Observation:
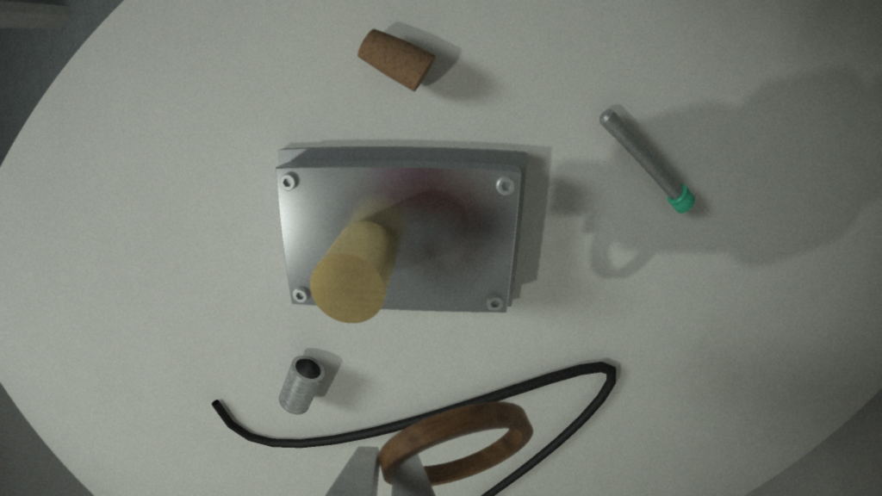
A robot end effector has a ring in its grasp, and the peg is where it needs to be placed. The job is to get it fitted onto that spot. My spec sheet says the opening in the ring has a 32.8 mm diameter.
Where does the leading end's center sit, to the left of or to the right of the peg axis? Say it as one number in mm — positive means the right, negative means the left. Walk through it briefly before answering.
Leading end at [453, 441], peg at [346, 290]
Gap along the axis ≈ 34.9 mm
Pushed straight on, it lands at [451, 358]
Its miss has a component of 116.0 px to the right
Scale that way ≈ 3.22 px/mm
Offset = 116.0 / 3.22 = 36.0 mm
So: 36.0

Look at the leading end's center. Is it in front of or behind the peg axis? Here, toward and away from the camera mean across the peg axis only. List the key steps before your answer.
Leading end at [453, 441], peg at [346, 290]
Gap along the axis ≈ 34.9 mm
Pushed straight on, it lands at [451, 358]
Its miss has a component of 48.5 px away from the viewer
Scale that way ≈ 2.65 px/mm
Offset = 48.5 / 2.65 = 18.3 mm
So: Behind

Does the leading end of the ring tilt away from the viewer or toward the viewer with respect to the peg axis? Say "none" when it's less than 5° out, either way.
Toward

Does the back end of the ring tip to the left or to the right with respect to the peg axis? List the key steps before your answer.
Leading end at [453, 441]
10 mm back along its center line: [466, 475]
If it were straight, that would be at [454, 472]
The difference has a component of 14.0 px to the right
At about 4.11 px/mm, that's 14.0 / 4.11 = 3.4 mm
Its back end leans asin(3.4 / 10) = 20° that way, so its leading end points to the left
So: Right
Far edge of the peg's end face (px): [343, 322]
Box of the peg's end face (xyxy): [309, 254, 384, 323]
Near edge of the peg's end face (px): [350, 255]
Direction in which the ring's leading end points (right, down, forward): [-0.29, -0.60, 0.75]
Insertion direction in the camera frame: [0.01, -0.36, 0.93]
